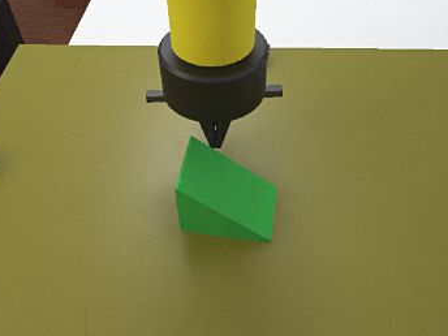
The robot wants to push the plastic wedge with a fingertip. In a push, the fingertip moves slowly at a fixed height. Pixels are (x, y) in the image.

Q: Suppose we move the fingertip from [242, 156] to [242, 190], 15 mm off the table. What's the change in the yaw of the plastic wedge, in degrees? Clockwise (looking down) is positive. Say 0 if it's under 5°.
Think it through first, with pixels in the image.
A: In the image, it goes mostly down.
The center of mass is at [216, 194].
The push's line passes right of the center of mass.
Pushing down, right of the center of mass, turns it clockwise.
Answer: 22
